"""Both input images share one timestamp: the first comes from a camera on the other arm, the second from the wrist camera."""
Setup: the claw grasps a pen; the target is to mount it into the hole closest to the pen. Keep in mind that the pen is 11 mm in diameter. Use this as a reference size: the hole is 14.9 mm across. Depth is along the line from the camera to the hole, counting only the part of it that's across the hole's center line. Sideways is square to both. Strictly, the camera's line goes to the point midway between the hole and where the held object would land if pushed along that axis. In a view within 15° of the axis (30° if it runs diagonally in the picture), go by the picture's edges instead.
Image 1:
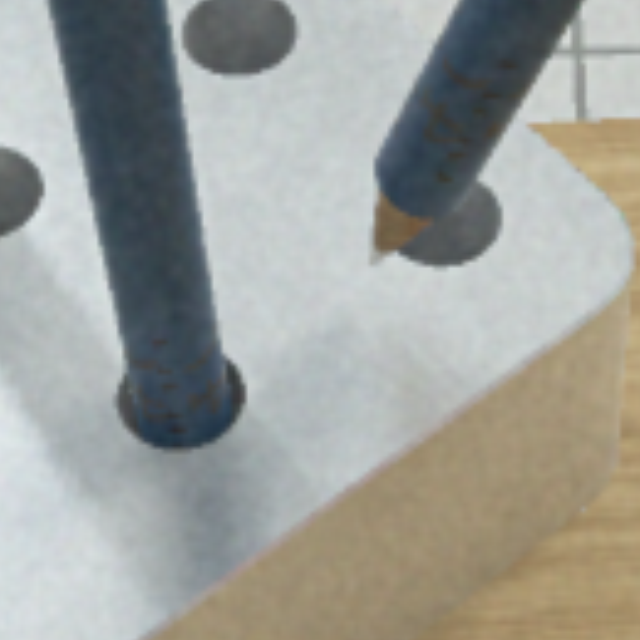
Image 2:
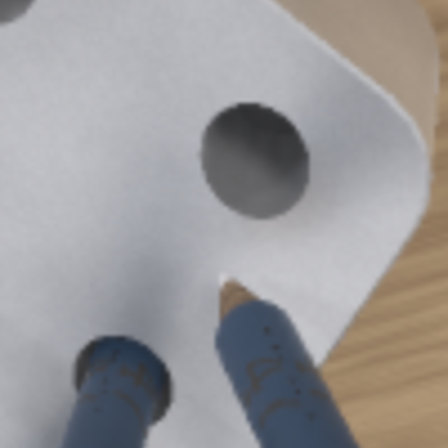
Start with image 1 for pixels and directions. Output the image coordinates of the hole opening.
[441, 218]
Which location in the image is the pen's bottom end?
[372, 262]
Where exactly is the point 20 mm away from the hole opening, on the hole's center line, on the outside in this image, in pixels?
[438, 111]
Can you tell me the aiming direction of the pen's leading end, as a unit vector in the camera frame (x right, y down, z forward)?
[-0.35, 0.43, 0.83]
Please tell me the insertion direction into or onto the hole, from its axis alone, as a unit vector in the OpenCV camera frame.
[-0.03, 0.54, 0.84]
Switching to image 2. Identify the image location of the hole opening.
[255, 162]
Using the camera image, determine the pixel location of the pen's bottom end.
[223, 276]
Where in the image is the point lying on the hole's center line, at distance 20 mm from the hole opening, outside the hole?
[239, 223]
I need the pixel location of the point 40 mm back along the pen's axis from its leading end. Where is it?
[294, 418]
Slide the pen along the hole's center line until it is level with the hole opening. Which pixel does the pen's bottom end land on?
[228, 257]
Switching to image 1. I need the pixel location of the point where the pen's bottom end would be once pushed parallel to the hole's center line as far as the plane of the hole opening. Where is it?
[374, 293]
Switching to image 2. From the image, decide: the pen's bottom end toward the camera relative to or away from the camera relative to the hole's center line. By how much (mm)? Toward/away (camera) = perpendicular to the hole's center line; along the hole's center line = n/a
away, 14 mm
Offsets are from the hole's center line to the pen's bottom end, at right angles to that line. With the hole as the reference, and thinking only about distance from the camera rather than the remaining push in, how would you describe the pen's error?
Further from the camera than the target
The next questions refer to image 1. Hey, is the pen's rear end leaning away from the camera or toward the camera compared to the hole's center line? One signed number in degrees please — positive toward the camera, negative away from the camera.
6
